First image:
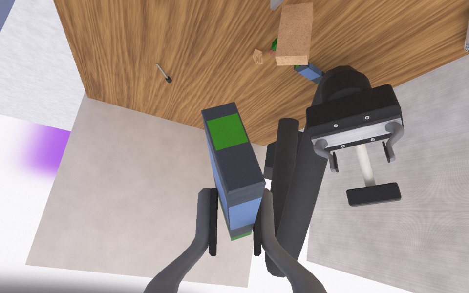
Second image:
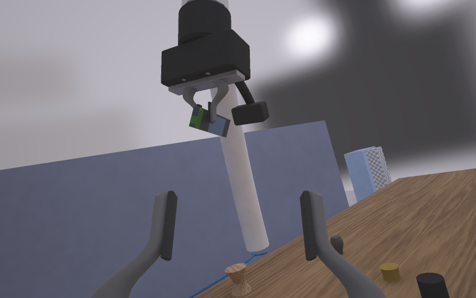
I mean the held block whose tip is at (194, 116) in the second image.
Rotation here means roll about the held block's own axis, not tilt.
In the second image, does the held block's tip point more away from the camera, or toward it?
Toward
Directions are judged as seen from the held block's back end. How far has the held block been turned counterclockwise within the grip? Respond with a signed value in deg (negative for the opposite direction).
18
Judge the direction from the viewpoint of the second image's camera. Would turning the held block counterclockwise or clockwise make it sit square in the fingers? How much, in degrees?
Counterclockwise, 18°
